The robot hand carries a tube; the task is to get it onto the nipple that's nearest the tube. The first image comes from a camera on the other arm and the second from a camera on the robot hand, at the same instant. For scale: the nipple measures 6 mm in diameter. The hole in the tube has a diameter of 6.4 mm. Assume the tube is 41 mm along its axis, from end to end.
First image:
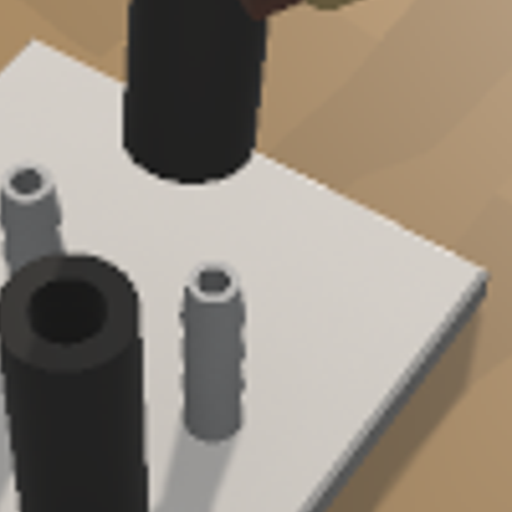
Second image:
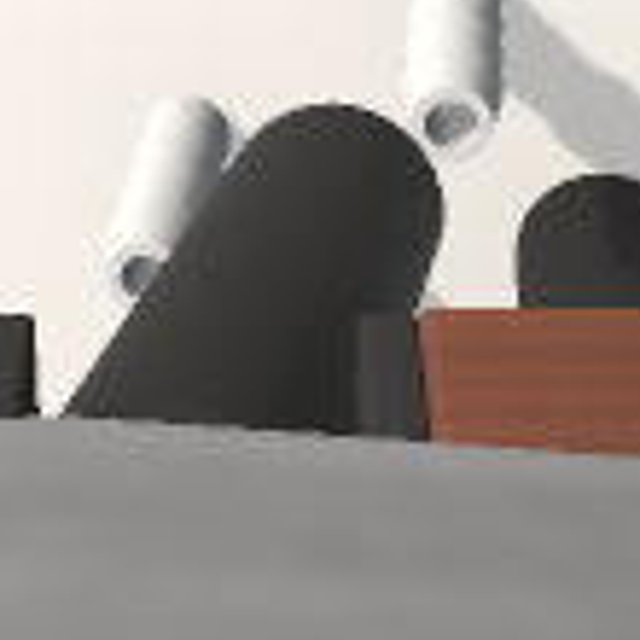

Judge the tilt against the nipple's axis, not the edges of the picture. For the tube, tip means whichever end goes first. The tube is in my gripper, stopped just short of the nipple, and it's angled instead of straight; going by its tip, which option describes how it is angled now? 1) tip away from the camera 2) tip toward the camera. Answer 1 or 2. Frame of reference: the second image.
1

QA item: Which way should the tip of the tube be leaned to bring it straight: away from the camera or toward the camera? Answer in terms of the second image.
The tip should be leaned 7° toward the camera.

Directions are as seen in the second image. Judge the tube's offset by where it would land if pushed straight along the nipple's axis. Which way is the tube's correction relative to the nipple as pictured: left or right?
Right

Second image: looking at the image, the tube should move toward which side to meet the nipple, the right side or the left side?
the right side

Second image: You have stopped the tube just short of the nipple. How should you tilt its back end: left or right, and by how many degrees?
Right, 6°
